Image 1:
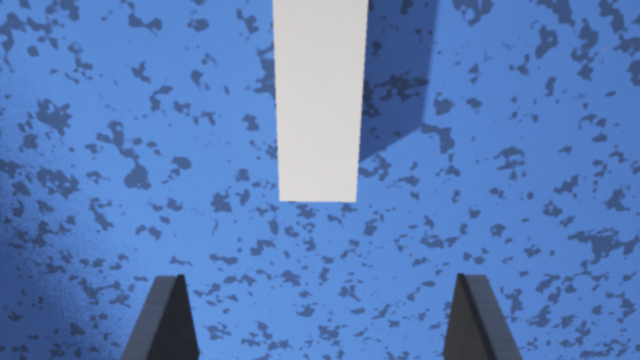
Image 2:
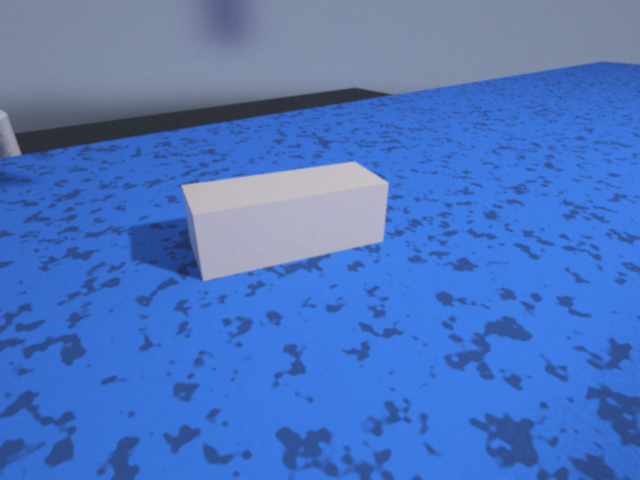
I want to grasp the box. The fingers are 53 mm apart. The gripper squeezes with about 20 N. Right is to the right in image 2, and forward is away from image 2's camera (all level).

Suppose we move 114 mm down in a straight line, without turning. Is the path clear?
Yes.
